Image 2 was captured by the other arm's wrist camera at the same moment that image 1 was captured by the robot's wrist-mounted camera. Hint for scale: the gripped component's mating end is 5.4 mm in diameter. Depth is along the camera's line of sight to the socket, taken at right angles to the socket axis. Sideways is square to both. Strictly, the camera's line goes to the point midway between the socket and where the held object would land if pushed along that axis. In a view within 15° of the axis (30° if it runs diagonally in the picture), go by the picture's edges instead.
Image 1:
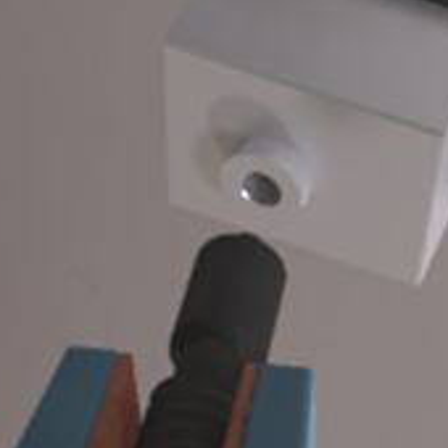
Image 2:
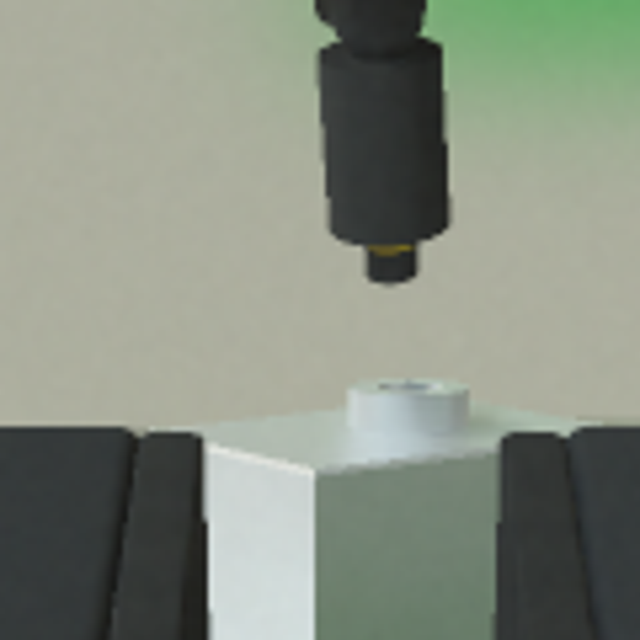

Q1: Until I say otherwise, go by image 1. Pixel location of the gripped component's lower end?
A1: (247, 248)

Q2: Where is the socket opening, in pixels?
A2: (260, 189)

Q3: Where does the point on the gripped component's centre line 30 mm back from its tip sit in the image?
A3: (207, 394)

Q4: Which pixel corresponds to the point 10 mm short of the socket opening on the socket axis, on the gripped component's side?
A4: (233, 237)

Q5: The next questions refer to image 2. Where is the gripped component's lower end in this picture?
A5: (392, 274)

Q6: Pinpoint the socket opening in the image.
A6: (408, 387)

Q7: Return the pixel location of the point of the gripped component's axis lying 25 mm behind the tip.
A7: (377, 31)

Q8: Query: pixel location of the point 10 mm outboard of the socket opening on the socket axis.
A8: (408, 289)

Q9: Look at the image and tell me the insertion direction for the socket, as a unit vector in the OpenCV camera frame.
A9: [0.00, 0.97, 0.22]

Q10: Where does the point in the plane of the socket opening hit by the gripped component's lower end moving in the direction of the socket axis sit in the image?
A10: (392, 390)

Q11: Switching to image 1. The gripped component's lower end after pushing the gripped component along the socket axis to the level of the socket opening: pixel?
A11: (278, 191)

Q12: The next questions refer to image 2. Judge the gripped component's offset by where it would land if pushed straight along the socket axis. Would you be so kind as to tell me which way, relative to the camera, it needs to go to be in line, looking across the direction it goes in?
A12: Away from the camera

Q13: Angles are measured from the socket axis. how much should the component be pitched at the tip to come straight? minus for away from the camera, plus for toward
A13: +16°

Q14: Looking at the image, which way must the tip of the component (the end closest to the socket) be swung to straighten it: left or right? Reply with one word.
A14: left

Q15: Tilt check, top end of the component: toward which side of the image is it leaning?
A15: Left

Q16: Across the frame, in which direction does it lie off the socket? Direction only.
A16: left
